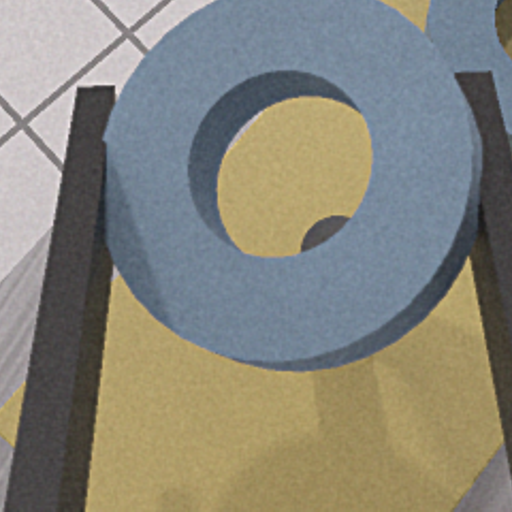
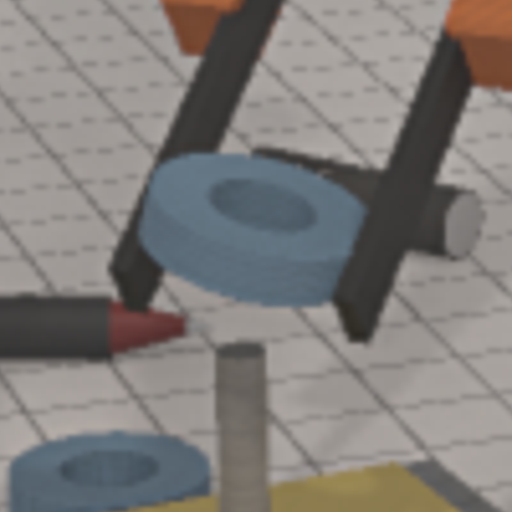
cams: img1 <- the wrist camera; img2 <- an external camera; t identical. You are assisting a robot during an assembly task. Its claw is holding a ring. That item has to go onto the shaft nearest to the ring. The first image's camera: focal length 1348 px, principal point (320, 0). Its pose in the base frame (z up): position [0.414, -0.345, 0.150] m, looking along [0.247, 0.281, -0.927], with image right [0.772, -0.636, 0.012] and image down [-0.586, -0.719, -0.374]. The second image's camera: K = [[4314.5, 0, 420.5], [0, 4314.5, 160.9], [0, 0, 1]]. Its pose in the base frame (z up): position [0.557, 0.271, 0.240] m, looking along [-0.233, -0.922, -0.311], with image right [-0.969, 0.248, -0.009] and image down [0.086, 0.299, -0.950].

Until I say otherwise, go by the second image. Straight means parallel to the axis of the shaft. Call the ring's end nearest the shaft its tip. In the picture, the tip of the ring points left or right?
left

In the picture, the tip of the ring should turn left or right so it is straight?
right

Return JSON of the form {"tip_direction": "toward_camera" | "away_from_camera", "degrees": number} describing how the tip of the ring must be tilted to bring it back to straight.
{"tip_direction": "toward_camera", "degrees": 7.0}

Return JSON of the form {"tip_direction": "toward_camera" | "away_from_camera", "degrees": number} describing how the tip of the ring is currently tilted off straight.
{"tip_direction": "away_from_camera", "degrees": 7.0}

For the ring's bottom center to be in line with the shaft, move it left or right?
left

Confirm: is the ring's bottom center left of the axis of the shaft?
no

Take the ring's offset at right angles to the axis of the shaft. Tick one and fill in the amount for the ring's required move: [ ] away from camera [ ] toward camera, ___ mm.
Away from camera, 4.4 mm

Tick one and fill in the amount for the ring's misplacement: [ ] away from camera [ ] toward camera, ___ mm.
Toward camera, 4.4 mm
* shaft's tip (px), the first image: (338, 253)
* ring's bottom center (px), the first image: (302, 183)
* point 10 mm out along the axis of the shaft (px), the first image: (340, 232)
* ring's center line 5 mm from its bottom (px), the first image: (288, 170)
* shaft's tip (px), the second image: (240, 350)
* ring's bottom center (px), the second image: (250, 253)
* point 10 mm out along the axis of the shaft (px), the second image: (239, 288)
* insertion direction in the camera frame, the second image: [0.01, 0.95, 0.31]
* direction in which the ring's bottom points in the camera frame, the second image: [-0.23, 0.89, 0.40]
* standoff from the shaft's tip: 17.0 mm
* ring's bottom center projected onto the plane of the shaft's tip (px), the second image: (253, 360)
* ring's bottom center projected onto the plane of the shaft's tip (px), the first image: (302, 223)

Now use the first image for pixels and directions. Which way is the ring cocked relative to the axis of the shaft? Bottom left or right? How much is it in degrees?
right, 15.3°

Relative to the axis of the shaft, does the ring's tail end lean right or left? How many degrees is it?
left, 15.3°

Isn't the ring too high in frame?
Yes

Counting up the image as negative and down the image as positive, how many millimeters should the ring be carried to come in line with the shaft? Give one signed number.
+3.0 mm
